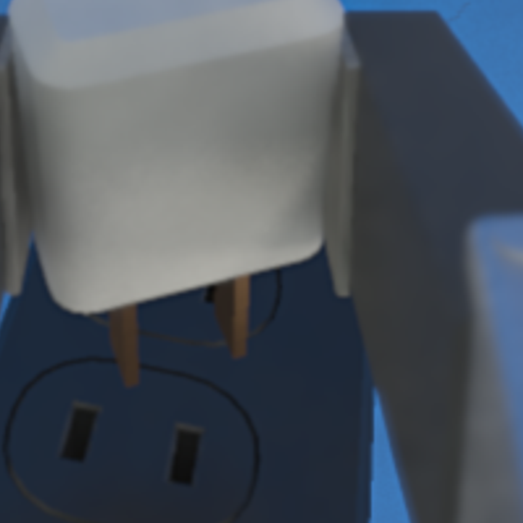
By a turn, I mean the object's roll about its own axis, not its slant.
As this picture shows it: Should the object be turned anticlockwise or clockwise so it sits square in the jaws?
clockwise
